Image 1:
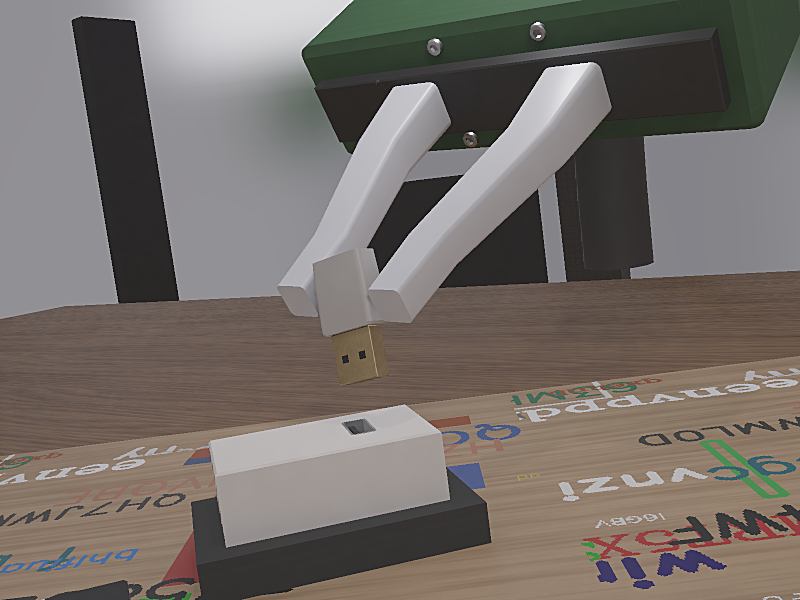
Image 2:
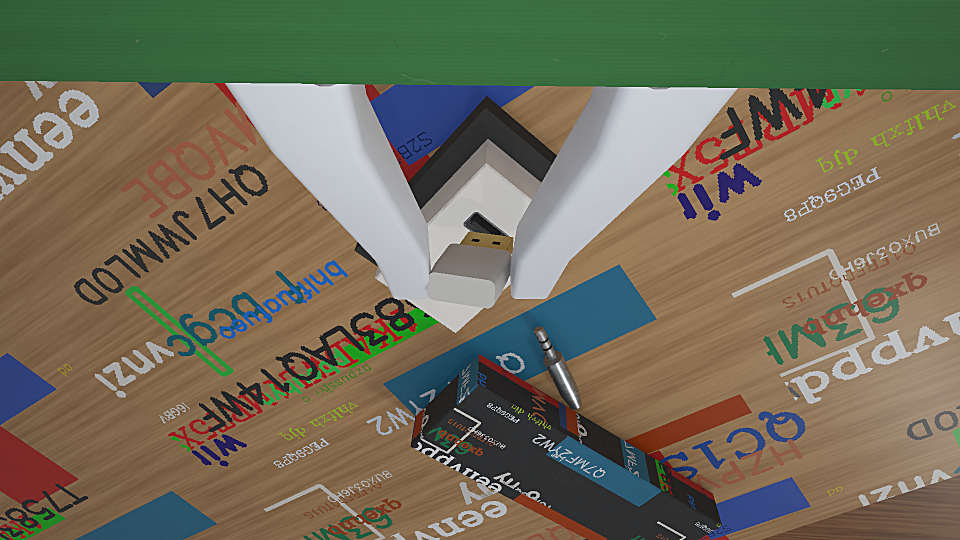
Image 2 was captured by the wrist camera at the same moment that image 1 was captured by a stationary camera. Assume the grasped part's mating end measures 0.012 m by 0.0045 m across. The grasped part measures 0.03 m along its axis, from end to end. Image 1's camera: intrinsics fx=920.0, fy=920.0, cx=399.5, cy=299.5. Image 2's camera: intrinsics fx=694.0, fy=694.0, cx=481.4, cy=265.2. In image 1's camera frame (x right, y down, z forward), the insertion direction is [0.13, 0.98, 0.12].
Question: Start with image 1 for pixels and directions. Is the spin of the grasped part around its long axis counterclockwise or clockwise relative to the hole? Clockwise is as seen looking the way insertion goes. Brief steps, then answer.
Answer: Across its tip, its midline runs from (345, 385) to (383, 376)
Matched to the hole, that would run from (360, 383) to (368, 378)
So it's rolled about 39° counterclockwise
So: counterclockwise

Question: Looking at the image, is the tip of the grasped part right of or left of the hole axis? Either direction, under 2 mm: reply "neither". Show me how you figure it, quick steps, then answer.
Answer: Tip at (364, 380), hole at (358, 426)
Gap along the axis ≈ 10.1 mm
Pushed straight in, it lands at (370, 423)
Its miss has a component of 12.0 px right
Scale that way ≈ 4.31 px/mm
Offset = 12.0 / 4.31 = 2.8 mm
So: right

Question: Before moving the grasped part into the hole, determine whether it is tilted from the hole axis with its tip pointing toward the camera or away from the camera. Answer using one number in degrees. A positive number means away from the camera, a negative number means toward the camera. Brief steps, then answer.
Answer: If it were straight, the grasped part would be seen about 79° from end-on
It's seen about 94° from end-on
Its back end leans 94 - 79 = 15° away from the camera, so its tip points toward the camera
So: -15

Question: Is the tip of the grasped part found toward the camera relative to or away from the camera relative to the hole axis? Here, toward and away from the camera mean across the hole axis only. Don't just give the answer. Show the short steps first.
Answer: Image 1: tip at (364, 380), hole at (358, 426)
Image 2: tip at (490, 241), hole at (487, 231)
Let g be the gap along the axis, d the offset away from image 1's camera, and s the offset to the right in image 1
s ≈ 2.8 mm
In image 1 it looks 10.3 mm out along the axis: 0.97 g + 0.24 d = 10.3
In image 2 it looks 2.6 mm out along the axis: 0.52 g - 0.64 d - 0.57 s = 2.6
Solving: g = 10.2 mm, d = 1.7 mm
So: away

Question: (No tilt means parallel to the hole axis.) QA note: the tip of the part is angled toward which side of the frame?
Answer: Right

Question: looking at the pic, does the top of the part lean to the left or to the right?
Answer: left

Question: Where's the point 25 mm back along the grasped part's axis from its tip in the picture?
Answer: (345, 276)

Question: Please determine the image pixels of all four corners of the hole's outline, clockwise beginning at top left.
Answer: (343, 423), (363, 419), (374, 430), (353, 434)

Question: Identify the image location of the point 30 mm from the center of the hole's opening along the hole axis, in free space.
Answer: (340, 298)

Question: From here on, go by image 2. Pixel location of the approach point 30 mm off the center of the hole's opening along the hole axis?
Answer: (483, 297)

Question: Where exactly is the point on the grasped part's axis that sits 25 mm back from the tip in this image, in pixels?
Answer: (466, 281)

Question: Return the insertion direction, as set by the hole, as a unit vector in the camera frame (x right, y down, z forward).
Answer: [0.04, -0.56, 0.83]

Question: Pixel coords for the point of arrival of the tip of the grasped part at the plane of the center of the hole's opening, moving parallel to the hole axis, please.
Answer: (491, 222)

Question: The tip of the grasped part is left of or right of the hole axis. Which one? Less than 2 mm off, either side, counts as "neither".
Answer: neither

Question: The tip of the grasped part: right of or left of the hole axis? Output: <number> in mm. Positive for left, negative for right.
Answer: -0.9
